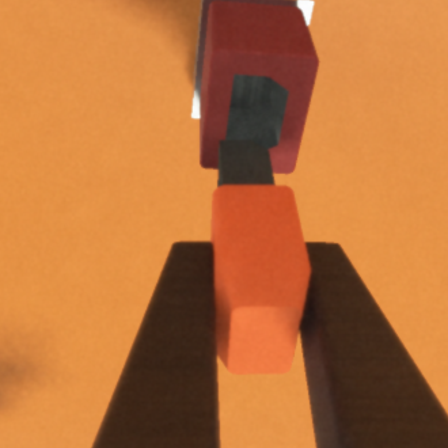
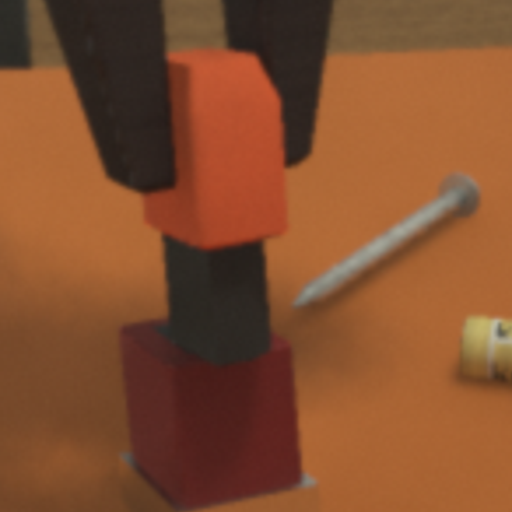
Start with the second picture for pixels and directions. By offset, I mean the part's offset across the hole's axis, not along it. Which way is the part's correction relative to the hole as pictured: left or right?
Left
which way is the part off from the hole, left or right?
right
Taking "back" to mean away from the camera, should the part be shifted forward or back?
back
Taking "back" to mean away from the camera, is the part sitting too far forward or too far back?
too far forward
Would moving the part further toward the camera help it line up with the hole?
No
